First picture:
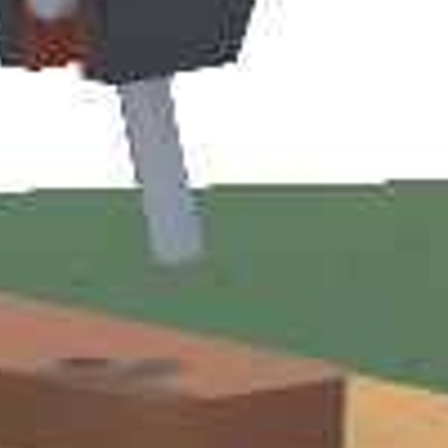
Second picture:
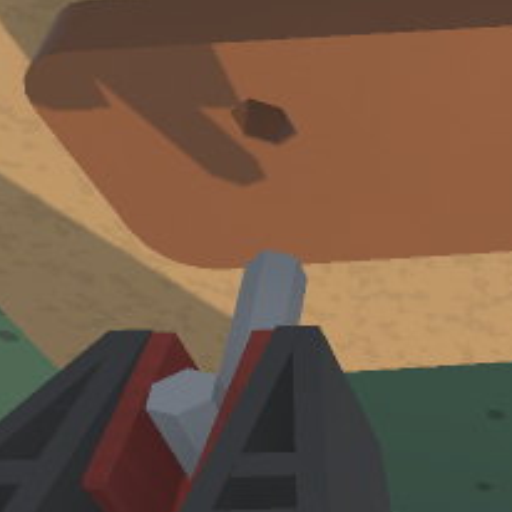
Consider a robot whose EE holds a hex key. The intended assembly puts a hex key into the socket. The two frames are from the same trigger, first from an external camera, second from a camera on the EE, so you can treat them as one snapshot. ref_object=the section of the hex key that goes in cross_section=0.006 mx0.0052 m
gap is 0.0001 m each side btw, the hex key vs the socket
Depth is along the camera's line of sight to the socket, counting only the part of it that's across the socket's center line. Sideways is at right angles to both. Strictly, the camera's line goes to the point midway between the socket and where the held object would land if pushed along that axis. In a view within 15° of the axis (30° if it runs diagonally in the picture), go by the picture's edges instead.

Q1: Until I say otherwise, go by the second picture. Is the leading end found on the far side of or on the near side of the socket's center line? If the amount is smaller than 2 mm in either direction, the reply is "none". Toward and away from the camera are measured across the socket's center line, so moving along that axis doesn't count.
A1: Far side
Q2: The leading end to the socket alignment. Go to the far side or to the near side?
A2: Near side
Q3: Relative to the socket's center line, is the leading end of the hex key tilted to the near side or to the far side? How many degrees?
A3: Far side, 13°
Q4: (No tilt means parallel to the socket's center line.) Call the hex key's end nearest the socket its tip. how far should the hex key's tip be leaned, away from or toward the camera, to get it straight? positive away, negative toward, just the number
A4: -13°
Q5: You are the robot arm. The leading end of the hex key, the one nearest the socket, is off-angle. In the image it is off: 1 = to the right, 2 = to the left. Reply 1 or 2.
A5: 2
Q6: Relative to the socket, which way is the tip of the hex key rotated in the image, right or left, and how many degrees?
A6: Left, 3 degrees
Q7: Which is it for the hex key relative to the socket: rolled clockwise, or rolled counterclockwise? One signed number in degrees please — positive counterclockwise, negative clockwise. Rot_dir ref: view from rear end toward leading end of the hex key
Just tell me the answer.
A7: -3
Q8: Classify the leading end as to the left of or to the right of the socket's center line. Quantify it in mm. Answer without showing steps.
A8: Right, 5.7 mm
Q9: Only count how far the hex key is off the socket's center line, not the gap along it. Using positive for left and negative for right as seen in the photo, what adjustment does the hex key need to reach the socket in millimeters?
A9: +5.7 mm
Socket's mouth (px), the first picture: (86, 361)
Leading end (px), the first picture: (177, 261)
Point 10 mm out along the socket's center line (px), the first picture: (89, 267)
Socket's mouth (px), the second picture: (262, 123)
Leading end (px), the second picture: (277, 269)
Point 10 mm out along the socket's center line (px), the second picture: (237, 191)
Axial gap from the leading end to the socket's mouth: 9.8 mm
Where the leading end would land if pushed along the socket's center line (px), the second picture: (298, 204)
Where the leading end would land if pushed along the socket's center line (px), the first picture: (174, 352)
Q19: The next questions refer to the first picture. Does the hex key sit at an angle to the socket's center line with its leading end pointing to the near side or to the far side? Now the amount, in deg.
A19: Near side, 1°
